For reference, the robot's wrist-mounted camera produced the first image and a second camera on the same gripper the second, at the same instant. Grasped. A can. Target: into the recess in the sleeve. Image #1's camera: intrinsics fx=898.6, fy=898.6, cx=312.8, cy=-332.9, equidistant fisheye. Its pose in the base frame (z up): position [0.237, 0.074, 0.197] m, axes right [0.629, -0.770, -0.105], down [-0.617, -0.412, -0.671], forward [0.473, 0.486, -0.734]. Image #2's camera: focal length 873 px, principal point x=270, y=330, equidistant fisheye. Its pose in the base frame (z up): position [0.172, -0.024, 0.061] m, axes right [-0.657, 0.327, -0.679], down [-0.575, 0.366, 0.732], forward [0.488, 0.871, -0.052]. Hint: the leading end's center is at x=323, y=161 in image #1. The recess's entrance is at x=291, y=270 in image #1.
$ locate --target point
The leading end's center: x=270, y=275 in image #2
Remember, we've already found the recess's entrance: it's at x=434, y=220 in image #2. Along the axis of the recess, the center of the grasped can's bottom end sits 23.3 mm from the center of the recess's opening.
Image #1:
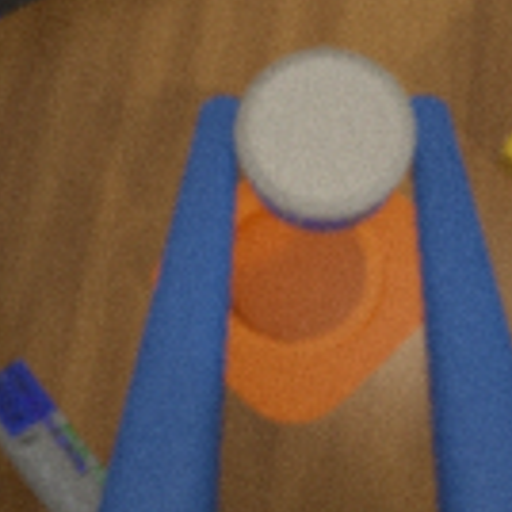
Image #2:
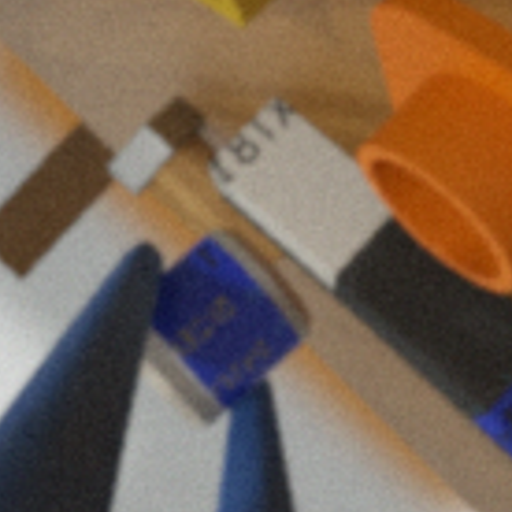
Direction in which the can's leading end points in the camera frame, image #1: [0.00, 0.67, 0.75]
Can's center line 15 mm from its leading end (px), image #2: x=204, y=333
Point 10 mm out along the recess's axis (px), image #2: x=393, y=265
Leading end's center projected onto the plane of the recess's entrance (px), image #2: x=360, y=178
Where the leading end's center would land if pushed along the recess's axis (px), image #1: x=335, y=184

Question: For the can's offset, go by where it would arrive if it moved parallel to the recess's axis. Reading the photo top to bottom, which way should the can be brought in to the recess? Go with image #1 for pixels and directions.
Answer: Toward the bottom

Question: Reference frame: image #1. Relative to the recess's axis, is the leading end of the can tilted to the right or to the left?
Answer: Left

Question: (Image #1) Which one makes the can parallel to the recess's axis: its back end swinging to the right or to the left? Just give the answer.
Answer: Left

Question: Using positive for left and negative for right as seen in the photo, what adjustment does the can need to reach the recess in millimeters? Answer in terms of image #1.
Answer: +8 mm

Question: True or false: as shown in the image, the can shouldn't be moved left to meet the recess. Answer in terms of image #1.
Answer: False
